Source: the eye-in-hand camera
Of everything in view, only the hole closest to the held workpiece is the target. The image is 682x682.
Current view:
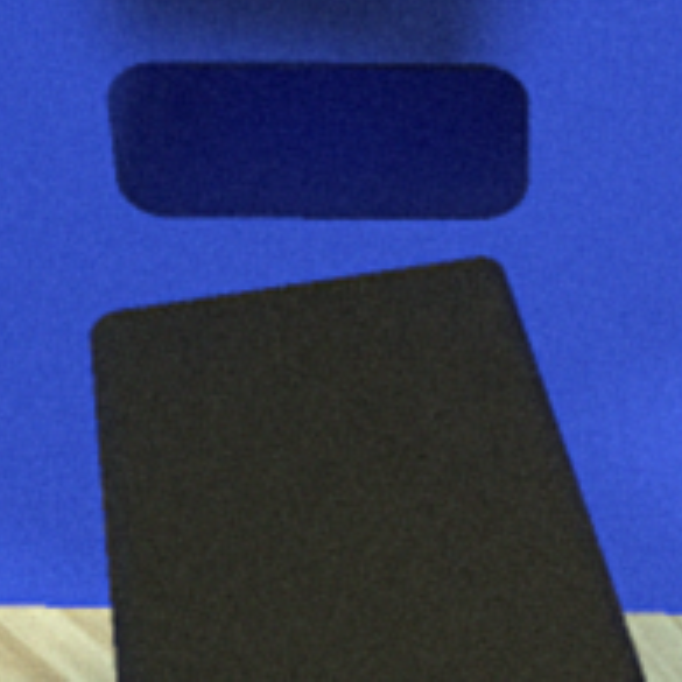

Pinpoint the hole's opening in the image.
(320, 142)

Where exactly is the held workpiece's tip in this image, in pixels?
(303, 344)

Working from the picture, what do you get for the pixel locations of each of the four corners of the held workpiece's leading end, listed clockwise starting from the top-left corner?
(85, 310), (505, 248), (504, 375), (102, 439)

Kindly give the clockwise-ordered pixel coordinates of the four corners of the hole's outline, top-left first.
(101, 61), (531, 62), (528, 220), (120, 218)

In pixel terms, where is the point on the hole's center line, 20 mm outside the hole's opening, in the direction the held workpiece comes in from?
(283, 462)

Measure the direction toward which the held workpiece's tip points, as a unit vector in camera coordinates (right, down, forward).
[-0.20, -0.48, 0.85]

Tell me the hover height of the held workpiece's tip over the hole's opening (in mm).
12.5 mm

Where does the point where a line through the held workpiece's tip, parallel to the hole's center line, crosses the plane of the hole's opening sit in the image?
(323, 159)

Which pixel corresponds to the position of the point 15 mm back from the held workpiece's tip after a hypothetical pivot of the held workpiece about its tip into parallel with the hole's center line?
(270, 636)

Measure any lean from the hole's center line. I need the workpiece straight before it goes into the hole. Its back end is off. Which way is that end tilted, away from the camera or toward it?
Toward the camera.

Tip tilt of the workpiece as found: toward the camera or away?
As found, the tip is tilted 3° away from the camera.

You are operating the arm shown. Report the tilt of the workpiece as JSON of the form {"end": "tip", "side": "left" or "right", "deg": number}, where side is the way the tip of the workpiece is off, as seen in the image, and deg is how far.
{"end": "tip", "side": "left", "deg": 13}

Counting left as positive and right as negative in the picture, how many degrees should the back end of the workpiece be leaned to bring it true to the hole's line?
13°

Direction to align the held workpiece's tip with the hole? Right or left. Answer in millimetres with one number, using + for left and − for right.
0.3

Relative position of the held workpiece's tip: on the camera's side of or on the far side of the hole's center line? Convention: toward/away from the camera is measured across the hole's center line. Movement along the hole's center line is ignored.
far side

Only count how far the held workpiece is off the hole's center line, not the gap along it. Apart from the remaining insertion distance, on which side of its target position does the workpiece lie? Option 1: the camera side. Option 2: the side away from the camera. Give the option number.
2

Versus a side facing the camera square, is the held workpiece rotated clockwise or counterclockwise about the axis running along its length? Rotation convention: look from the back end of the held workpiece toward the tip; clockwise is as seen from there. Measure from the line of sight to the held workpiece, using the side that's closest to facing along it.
clockwise
